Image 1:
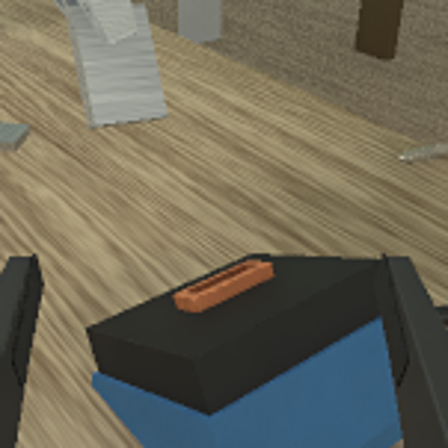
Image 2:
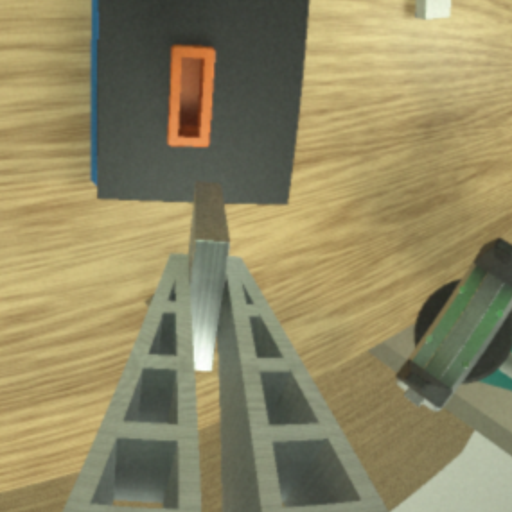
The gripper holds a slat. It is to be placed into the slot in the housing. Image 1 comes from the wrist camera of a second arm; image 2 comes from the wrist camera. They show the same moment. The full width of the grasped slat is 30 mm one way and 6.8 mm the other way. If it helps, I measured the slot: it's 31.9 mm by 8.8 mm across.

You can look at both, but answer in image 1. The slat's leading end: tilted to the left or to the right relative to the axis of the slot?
left

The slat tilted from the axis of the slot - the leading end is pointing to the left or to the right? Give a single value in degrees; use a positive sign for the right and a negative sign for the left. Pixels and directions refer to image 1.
-5

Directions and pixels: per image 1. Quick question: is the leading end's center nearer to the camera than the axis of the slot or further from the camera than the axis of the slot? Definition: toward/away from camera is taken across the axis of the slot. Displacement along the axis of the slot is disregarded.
nearer

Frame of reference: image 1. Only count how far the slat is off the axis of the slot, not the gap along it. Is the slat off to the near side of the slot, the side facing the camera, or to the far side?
near

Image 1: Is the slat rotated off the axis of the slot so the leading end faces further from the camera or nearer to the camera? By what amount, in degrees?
nearer, 7°

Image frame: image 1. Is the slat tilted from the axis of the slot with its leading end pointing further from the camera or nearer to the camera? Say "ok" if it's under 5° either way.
nearer

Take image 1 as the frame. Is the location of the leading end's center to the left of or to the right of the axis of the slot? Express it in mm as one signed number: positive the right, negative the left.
-18

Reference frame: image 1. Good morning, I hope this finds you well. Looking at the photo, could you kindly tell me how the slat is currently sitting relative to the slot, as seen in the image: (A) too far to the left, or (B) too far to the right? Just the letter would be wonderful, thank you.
A

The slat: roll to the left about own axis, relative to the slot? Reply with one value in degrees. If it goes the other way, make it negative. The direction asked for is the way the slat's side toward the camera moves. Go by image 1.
2

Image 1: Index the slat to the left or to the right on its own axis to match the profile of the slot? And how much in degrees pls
right, 2°
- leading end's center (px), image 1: [128, 123]
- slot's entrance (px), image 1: [222, 278]
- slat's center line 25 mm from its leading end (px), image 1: [115, 57]
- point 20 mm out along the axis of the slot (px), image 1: [208, 231]
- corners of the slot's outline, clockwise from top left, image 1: [184, 292], [246, 263], [259, 264], [196, 293]
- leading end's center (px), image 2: [202, 233]
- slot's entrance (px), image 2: [191, 98]
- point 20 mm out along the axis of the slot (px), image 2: [194, 112]
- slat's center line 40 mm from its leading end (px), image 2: [203, 300]
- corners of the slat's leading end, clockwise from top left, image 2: [195, 180], [220, 183], [208, 283], [184, 281]
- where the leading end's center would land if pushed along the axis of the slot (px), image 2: [190, 149]
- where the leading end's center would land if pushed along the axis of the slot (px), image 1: [180, 297]

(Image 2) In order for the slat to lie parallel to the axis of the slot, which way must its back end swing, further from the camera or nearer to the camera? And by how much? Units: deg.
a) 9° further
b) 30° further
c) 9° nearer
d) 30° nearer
a
